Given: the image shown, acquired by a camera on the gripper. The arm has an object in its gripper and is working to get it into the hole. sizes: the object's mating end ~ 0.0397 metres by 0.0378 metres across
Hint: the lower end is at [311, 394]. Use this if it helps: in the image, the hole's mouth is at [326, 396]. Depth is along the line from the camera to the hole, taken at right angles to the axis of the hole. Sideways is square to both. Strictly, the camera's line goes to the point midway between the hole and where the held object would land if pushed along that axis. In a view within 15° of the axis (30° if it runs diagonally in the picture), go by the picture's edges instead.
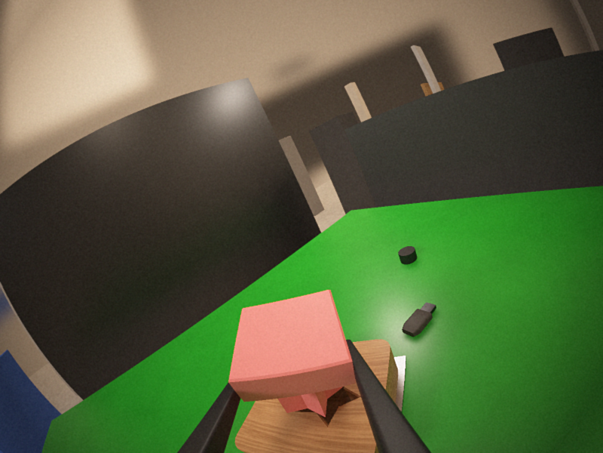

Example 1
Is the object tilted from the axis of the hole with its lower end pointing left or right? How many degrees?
8° left
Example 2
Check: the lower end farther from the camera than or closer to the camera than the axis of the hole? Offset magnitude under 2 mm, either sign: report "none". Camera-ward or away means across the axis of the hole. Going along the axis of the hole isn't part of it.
Farther
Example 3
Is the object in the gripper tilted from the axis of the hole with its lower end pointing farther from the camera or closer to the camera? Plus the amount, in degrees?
9° farther
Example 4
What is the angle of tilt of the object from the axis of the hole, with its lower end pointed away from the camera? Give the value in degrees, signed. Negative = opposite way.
9
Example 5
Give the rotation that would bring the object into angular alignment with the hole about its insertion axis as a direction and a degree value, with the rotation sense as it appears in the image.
clockwise 24 deg
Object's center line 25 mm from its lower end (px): [303, 374]
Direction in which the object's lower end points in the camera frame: [0.23, 0.91, 0.34]
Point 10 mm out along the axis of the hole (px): [321, 389]
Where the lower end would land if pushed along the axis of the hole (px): [314, 397]
